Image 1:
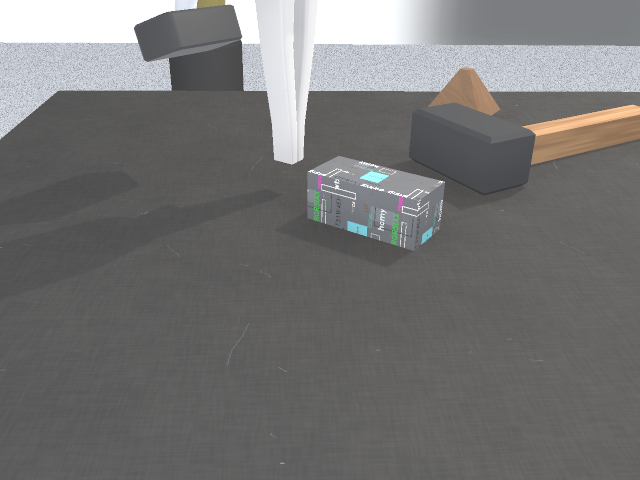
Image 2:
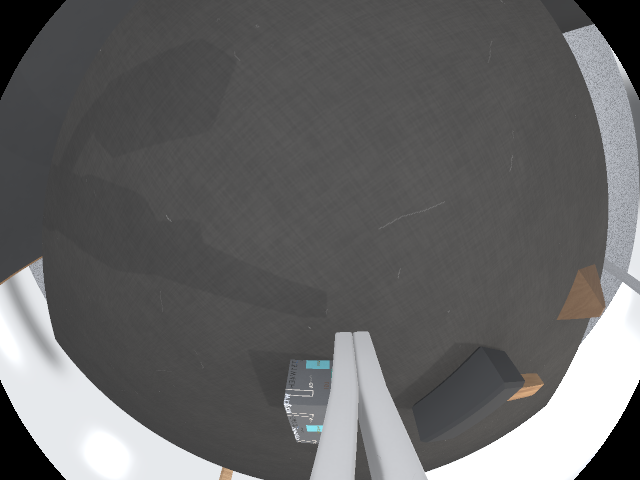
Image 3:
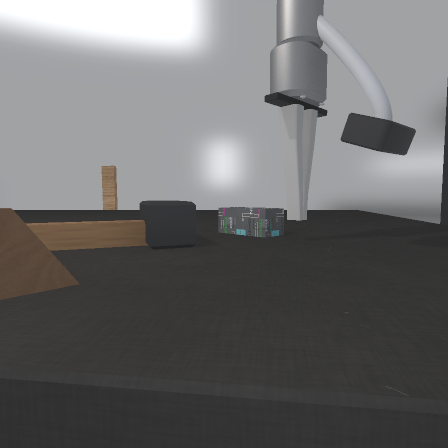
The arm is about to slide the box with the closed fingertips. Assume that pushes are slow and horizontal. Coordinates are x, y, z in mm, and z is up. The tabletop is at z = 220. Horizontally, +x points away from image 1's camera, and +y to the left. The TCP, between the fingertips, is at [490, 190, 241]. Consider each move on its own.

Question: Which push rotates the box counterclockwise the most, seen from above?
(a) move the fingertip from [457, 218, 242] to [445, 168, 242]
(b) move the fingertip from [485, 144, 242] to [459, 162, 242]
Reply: (b)

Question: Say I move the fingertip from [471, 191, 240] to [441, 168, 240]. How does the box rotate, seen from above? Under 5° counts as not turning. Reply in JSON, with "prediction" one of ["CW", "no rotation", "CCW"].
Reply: {"prediction": "CCW"}

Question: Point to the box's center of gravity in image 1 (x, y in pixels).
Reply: [374, 200]
